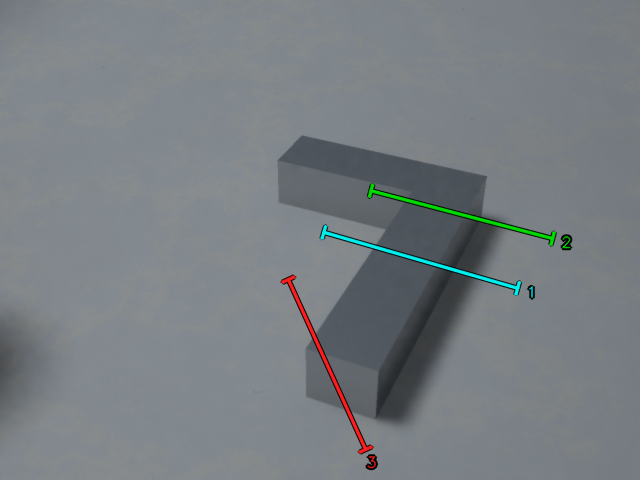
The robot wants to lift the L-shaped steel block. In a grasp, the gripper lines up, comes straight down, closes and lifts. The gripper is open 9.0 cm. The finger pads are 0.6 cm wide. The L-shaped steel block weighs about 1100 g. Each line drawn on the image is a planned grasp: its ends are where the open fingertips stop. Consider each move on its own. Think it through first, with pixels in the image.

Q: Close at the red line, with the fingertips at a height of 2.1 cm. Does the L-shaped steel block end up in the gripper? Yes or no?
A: Open fingertips: (288, 279) and (365, 449)
Way in: clear.
The fingers overlap it by 0.3 cm from their tips.
They meet a corner or a slope.
That's too steep for friction to hold.
Answer: No

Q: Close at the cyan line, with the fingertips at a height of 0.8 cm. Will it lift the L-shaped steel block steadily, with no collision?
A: Open fingertips: (323, 232) and (517, 288)
Way in: clear.
The fingers overlap it by 1.6 cm from their tips.
Width at the pads: 2.7 cm
Once gripped, the pads press on it head-on.
Weight: about 1100 g
Center of mass: (387, 241), 1.4 cm horizontally from the middle of where it's gripped
The pads can hold that.
Answer: Yes.
